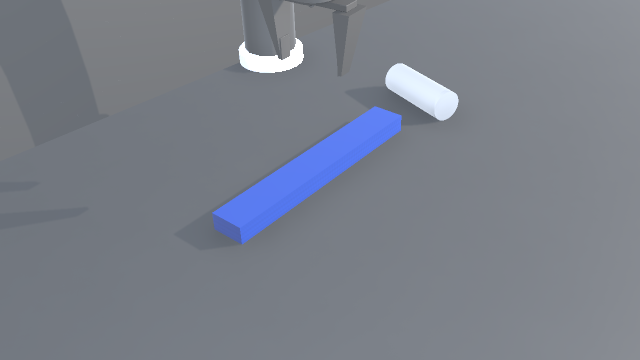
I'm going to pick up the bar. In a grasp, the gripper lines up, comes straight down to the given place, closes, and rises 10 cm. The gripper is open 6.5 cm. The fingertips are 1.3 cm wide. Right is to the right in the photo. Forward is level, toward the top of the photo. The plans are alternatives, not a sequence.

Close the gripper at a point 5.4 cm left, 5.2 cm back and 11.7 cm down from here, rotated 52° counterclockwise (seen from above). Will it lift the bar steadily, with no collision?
No.

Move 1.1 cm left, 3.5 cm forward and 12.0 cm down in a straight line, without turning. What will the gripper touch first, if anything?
The bar

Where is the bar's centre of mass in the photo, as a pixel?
(316, 167)

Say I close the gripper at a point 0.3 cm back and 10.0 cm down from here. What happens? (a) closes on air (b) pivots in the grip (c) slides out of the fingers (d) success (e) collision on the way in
a

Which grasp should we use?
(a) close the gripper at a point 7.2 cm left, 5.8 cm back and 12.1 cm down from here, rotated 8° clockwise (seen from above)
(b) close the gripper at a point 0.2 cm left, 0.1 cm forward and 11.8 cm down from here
(b)

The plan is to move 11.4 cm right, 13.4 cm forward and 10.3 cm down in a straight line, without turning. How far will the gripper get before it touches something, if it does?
About 18.7 cm

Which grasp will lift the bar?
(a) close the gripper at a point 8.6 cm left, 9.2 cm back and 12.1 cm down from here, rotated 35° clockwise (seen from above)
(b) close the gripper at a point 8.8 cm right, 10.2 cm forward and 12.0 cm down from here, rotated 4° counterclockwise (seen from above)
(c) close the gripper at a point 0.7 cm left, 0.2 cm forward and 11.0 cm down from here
(c)

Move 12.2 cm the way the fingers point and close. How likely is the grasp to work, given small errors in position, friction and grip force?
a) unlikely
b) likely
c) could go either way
b

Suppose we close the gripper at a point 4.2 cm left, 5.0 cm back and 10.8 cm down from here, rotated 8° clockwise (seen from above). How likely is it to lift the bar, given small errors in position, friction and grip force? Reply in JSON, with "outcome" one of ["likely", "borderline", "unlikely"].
{"outcome": "borderline"}
